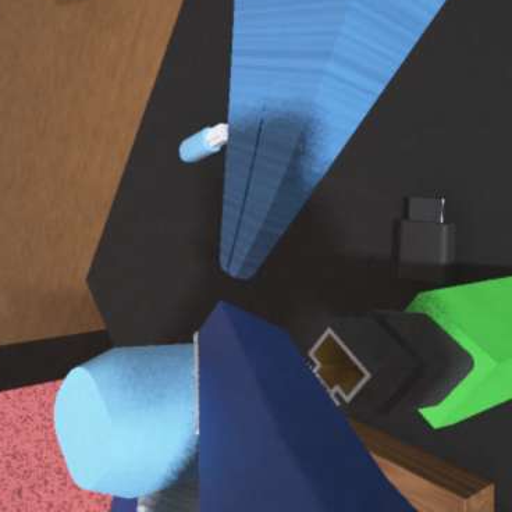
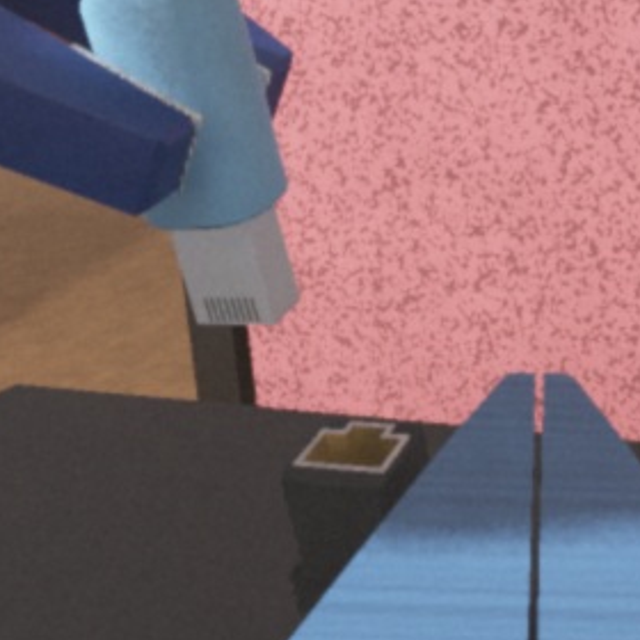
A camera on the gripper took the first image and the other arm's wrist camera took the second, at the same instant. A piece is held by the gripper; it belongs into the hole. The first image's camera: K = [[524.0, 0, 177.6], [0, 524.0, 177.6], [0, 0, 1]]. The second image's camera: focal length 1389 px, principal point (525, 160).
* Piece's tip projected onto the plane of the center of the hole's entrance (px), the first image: (373, 381)
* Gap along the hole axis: 22.6 mm
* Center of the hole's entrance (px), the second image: (351, 450)
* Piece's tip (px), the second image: (249, 313)
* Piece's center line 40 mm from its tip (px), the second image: (163, 13)
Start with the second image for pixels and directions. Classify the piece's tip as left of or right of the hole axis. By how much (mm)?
Left, 8.5 mm
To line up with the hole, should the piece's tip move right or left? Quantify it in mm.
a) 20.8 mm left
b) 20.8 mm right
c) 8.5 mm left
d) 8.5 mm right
d
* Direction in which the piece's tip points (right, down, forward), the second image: [0.18, 0.92, 0.35]
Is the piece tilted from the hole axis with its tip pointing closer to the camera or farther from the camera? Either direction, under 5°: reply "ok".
ok
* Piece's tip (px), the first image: (308, 388)
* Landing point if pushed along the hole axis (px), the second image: (287, 461)
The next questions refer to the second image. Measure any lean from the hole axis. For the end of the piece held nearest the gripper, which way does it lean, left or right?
left
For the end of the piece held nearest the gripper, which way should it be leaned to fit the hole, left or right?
right
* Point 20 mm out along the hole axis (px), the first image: (281, 367)
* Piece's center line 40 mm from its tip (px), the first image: (135, 416)
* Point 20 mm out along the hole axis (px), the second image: (321, 318)
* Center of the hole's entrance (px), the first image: (338, 364)
